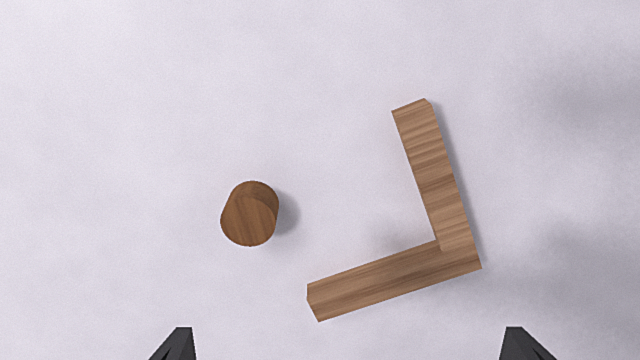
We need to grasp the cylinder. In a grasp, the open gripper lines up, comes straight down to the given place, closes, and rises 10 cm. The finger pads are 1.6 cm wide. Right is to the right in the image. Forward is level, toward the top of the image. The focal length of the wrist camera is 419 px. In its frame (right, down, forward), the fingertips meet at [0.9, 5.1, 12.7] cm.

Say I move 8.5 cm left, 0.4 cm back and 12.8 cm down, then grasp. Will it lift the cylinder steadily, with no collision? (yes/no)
no
